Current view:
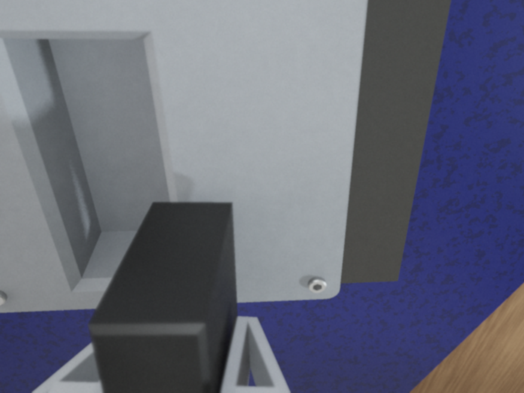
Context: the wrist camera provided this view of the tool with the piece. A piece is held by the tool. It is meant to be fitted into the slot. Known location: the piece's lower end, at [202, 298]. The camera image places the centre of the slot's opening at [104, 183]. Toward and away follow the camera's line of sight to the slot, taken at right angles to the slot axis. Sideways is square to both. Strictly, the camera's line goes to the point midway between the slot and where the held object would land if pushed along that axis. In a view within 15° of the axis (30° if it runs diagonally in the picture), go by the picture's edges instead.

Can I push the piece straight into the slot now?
Not yet. Tilt the piece's back end 5 deg right and 7 deg to the far side, pivoting on its leading end. Shift the piece 23.9 mm left and 18.7 mm to the near side. Then slide it straight in.
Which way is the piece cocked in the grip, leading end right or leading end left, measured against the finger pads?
left
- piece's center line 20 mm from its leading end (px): [182, 377]
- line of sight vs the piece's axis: 42 deg
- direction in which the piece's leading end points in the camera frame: [-0.04, -0.42, 0.91]
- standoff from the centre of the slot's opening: 6.6 mm
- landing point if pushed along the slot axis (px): [205, 274]
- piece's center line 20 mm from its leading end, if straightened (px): [189, 388]
